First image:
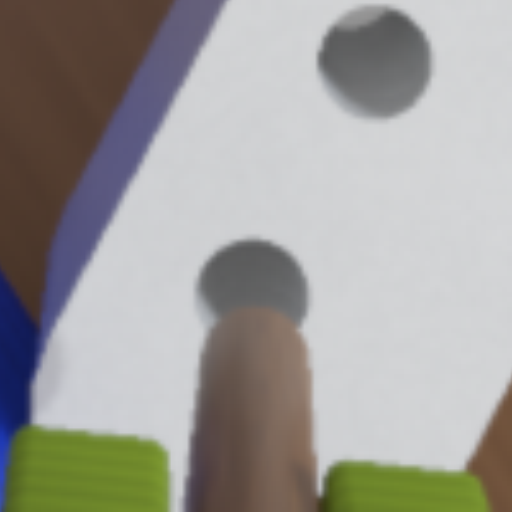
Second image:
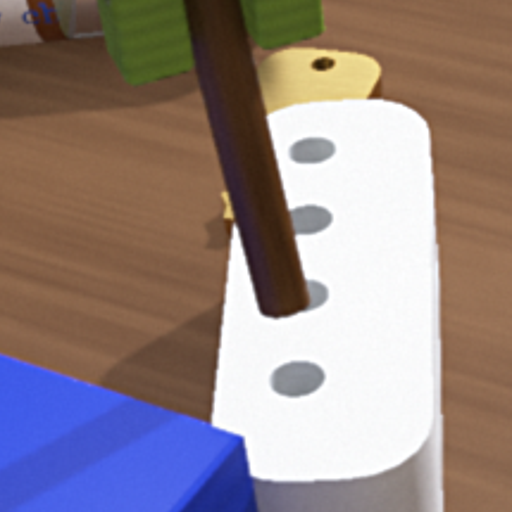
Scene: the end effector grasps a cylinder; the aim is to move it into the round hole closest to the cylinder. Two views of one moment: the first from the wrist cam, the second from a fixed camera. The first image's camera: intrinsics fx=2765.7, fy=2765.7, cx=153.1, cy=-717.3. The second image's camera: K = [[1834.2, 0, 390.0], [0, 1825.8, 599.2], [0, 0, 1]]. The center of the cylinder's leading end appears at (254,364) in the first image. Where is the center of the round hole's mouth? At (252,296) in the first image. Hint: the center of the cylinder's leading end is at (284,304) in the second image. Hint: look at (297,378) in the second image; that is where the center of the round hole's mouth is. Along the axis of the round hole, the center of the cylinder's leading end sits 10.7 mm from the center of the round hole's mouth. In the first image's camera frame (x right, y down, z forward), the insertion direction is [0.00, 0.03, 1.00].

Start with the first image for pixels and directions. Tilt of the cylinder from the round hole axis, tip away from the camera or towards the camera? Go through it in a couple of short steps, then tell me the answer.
If it were straight, the cylinder would be seen about 20° from end-on
It's seen about 12° from end-on
Its back end leans 20 - 12 = 8° towards the camera, so its tip points away from the camera
Answer: away

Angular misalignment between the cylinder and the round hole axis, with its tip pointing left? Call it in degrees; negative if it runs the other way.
-2

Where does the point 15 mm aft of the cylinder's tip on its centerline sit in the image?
(252,434)

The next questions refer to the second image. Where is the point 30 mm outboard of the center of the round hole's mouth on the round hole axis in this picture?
(263,151)

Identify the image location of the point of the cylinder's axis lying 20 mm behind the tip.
(242,137)

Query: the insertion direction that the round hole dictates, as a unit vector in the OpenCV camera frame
[0.07, 0.67, 0.74]

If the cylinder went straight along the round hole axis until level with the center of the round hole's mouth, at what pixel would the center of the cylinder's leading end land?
(295,379)

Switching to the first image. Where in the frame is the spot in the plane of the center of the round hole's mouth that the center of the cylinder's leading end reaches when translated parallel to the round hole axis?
(248,296)
